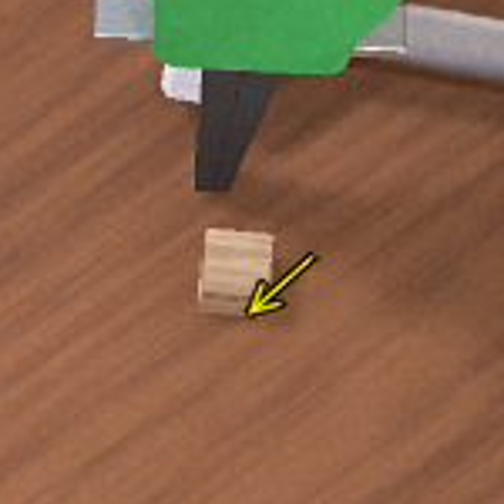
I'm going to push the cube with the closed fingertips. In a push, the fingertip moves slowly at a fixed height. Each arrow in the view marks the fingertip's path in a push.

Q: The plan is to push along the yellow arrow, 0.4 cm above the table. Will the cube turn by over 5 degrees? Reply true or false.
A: true
